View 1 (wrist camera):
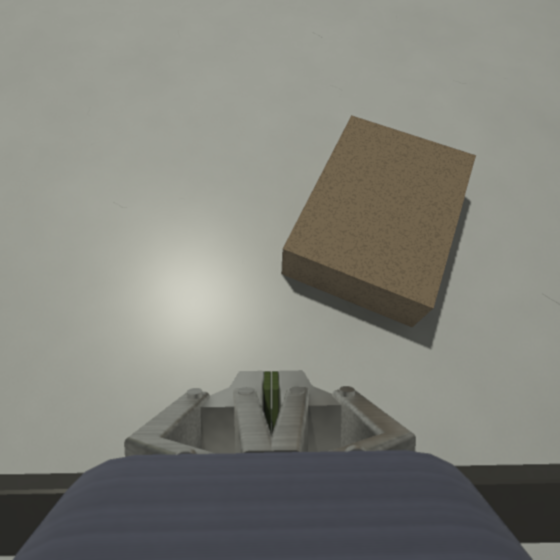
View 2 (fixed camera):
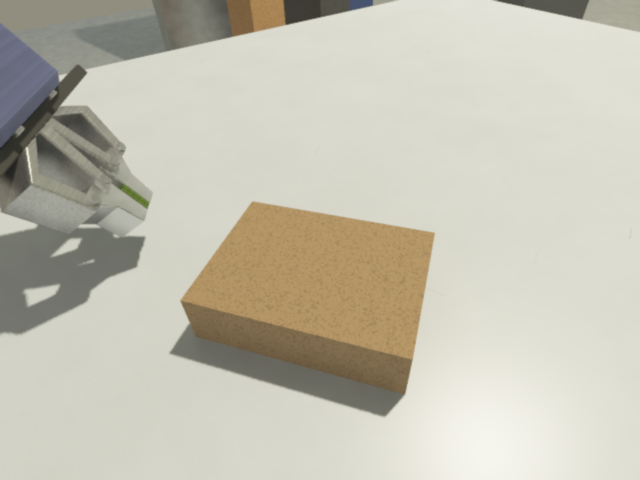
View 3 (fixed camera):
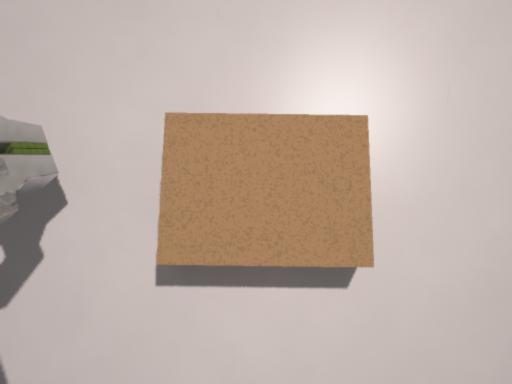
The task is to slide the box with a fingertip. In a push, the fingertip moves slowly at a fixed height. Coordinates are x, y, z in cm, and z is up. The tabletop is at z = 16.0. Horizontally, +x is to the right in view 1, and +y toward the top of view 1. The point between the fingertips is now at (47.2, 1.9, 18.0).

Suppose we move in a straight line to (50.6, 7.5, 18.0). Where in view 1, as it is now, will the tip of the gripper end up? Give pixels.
(350, 259)

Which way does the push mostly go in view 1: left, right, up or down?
up

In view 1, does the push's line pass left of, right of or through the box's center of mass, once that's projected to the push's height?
Through it

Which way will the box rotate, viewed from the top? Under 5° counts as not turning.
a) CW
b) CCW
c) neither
c

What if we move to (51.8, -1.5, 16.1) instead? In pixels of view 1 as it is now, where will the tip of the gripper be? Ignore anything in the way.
(393, 494)

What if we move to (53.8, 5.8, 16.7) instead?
(420, 305)
